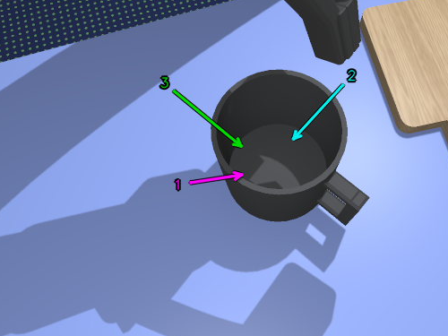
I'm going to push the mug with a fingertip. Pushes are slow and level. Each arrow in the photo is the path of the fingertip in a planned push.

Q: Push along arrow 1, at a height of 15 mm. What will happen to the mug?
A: It slides along with almost no turn.
